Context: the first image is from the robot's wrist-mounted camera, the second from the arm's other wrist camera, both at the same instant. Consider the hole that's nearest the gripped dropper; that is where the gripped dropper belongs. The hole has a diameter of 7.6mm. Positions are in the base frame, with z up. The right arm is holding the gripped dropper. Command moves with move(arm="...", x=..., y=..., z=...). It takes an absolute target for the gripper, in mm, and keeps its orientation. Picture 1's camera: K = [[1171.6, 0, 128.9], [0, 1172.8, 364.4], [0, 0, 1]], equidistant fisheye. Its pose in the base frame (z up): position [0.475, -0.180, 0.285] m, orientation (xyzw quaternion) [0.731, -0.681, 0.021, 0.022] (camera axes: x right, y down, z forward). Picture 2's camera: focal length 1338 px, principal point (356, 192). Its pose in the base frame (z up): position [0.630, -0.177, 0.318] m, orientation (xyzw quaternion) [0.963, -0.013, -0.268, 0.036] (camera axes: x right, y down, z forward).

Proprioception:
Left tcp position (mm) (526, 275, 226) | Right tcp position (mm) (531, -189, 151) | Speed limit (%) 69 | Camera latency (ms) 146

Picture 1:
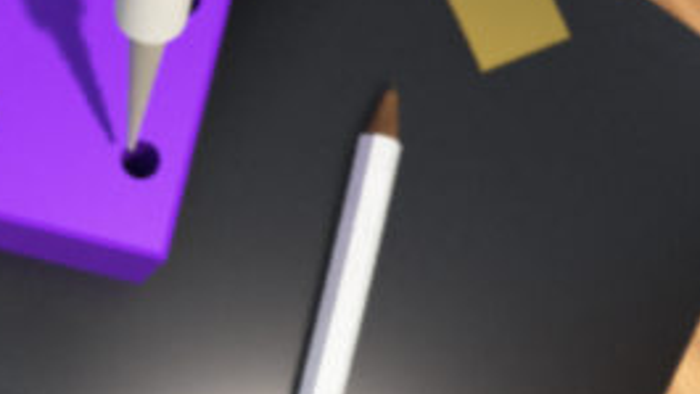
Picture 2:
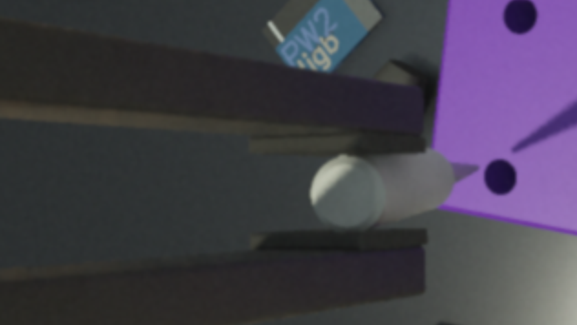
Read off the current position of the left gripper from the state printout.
(526, 275, 226)
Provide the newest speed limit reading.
69%
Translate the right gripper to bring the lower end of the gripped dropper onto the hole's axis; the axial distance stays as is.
move(arm="right", x=531, y=-192, z=151)
